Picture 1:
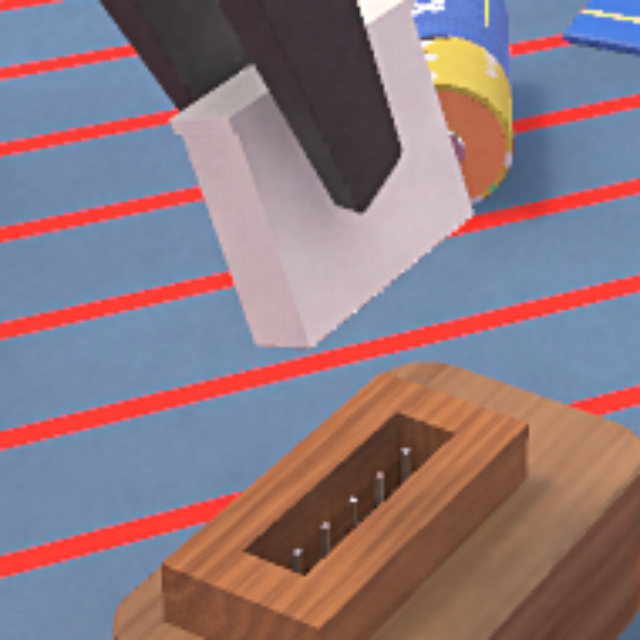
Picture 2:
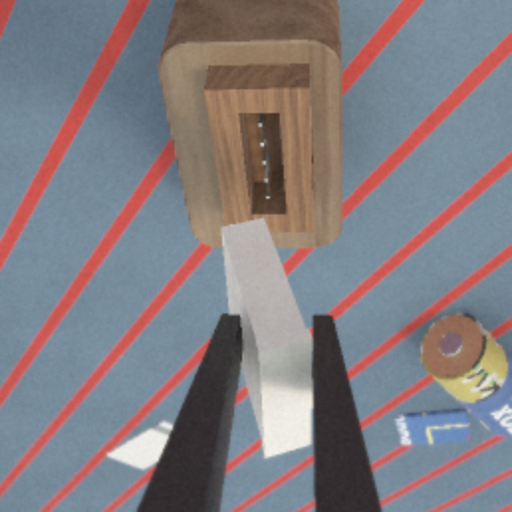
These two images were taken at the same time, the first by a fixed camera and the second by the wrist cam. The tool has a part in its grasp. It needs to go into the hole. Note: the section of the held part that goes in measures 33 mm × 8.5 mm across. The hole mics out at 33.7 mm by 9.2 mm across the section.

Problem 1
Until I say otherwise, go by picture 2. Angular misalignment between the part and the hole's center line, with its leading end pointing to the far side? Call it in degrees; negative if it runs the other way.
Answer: +4

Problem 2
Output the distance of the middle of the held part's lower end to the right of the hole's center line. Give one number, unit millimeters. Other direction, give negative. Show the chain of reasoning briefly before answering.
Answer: Leading end at (246, 276), hole at (264, 167)
Gap along the axis ≈ 31.4 mm
Pushed straight in, it lands at (255, 170)
Its miss has a component of 8.3 px left
Scale that way ≈ 4.19 px/mm
Offset = 8.3 / 4.19 = 2.0 mm
=> -2.0

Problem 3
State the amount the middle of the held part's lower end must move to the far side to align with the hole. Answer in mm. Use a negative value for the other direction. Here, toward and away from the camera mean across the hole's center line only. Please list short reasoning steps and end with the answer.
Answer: Picture 2: leading end at (246, 276), hole at (264, 167)
Picture 1: leading end at (369, 279), hole at (353, 490)
Let g be the gap along the axis, d the offset away from picture 2's camera, and s the offset to the right in picture 2
s ≈ -2.0 mm
In picture 2 it looks 22.9 mm out along the axis: 0.7 g + 0.71 d + 0.01 s = 22.9
In picture 1 it looks 2.3 mm across the axis (right is positive): 0.68 d - 0.74 s = 2.3
Solving: g = 31.5 mm, d = 1.2 mm
=> -1.2

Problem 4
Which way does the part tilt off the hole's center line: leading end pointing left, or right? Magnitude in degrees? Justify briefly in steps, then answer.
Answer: Leading end at (246, 276)
20 mm back along its center line: (272, 357)
If it were straight, that would be at (238, 364)
The difference has a component of 33.3 px right
At about 5.37 px/mm, that's 33.3 / 5.37 = 6.2 mm
Its tail end leans asin(6.2 / 20) = 18° that way, so its leading end points left
=> Left, 18 degrees

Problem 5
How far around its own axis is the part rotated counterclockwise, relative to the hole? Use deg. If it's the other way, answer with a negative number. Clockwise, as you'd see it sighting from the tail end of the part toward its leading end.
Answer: -3
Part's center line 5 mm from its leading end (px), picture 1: (357, 242)
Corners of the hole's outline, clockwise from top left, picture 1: (242, 551), (396, 412), (456, 433), (305, 576)
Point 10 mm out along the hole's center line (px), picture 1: (352, 424)
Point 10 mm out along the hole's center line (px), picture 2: (261, 197)
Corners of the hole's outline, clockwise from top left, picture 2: (238, 113), (279, 112), (286, 214), (250, 214)
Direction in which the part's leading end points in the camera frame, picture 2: [-0.29, -0.60, 0.75]
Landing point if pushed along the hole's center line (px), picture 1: (371, 491)

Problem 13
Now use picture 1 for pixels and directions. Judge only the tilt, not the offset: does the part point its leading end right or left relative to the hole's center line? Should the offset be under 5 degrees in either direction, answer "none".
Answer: Right

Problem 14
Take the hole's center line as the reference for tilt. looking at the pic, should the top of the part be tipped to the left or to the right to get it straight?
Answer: right
